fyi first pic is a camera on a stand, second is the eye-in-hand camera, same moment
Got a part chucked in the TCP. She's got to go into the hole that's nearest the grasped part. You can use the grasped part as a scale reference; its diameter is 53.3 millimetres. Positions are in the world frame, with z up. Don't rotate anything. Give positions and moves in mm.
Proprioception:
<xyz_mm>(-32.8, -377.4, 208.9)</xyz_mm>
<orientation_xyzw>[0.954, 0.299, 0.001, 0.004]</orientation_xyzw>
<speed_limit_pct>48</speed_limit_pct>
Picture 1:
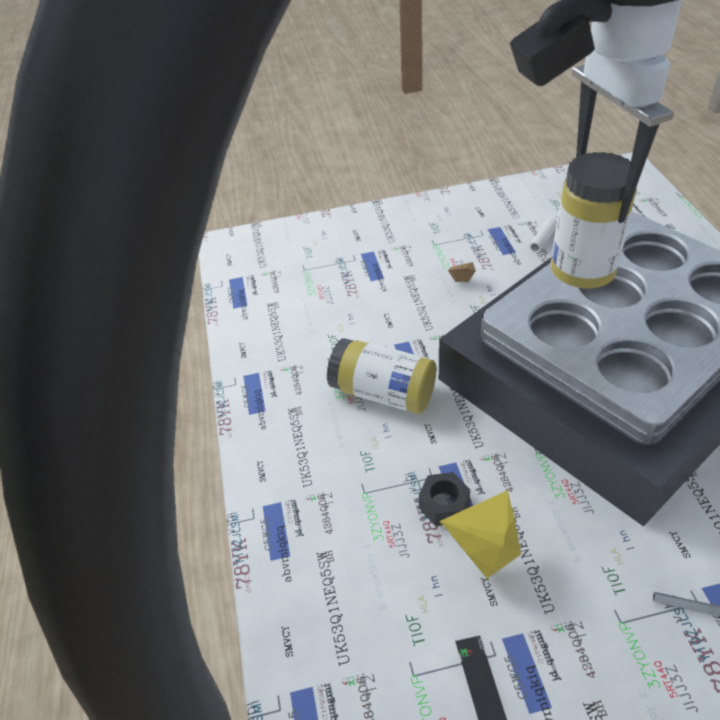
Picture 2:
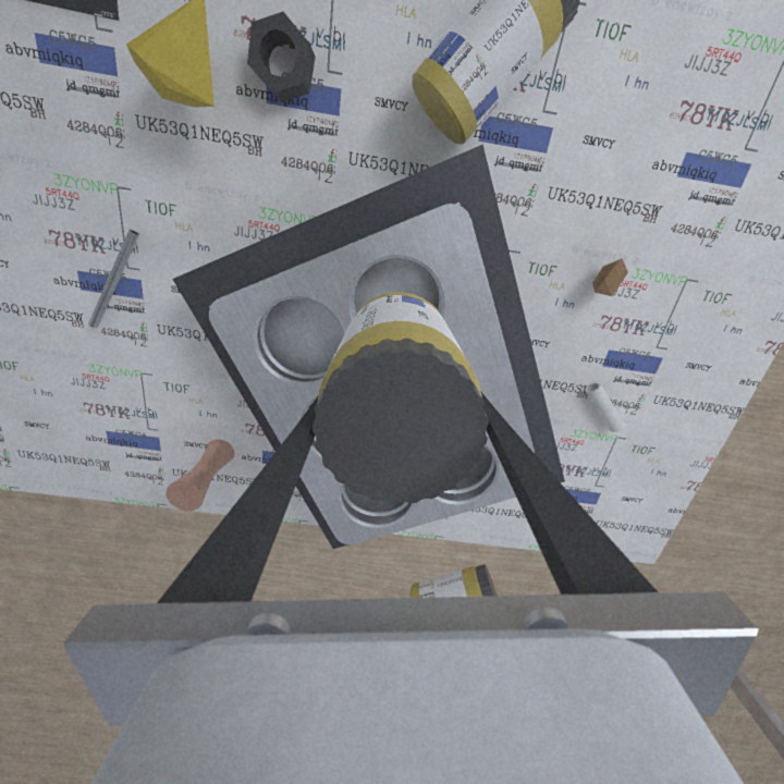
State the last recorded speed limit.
48%

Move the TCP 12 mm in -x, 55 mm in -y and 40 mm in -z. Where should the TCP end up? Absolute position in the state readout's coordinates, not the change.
(-44.8, -432.4, 168.9)
